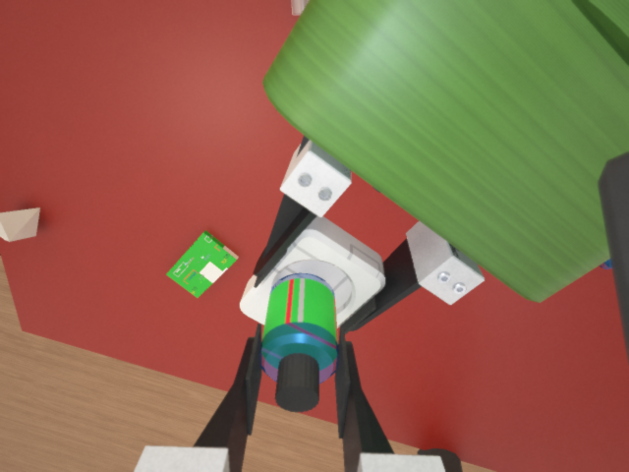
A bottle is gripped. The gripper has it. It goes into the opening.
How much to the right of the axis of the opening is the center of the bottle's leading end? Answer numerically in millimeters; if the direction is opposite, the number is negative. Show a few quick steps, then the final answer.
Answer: Leading end at (302, 295), opening at (313, 293)
Gap along the axis ≈ 3.6 mm
Pushed straight in, it lands at (303, 290)
Its miss has a component of 10.3 px to the left
Scale that way ≈ 2.32 px/mm
Offset = 10.3 / 2.32 = 4.4 mm
Final answer: -4.4

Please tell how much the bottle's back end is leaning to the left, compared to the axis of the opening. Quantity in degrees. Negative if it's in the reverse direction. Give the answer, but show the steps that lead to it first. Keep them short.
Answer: Leading end at (302, 295)
30 mm back along its center line: (299, 353)
If it were straight, that would be at (293, 353)
The difference has a component of 5.8 px to the right
At about 2.87 px/mm, that's 5.8 / 2.87 = 2.0 mm
Its back end leans asin(2.0 / 30) = 4° that way, so its leading end points to the left
Final answer: -4

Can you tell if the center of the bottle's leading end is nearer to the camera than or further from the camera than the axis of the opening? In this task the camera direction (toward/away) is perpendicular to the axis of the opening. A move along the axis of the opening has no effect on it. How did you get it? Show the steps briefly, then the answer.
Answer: Leading end at (302, 295), opening at (313, 293)
Gap along the axis ≈ 3.6 mm
Pushed straight in, it lands at (303, 290)
Its miss has a component of 2.3 px nearer to the camera
Scale that way ≈ 1.76 px/mm
Offset = 2.3 / 1.76 = 1.3 mm
Final answer: nearer

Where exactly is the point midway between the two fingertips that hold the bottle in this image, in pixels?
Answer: (299, 351)

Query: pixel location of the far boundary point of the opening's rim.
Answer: (309, 321)

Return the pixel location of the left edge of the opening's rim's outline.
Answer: (274, 288)

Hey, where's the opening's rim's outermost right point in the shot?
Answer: (351, 298)
